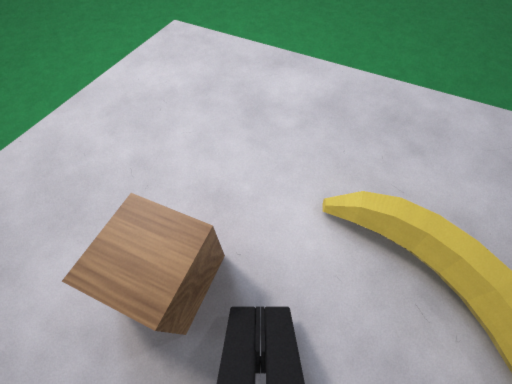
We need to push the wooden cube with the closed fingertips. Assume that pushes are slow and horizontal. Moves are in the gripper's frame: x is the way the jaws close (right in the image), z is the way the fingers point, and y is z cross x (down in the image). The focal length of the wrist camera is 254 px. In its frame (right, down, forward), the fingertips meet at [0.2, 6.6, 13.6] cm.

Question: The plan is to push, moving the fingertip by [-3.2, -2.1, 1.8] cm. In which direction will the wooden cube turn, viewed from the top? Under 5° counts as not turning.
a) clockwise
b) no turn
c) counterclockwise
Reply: c

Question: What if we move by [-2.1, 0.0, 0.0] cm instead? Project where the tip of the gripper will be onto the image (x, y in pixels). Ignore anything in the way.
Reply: [221, 315]

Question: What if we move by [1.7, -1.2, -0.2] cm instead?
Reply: [292, 296]
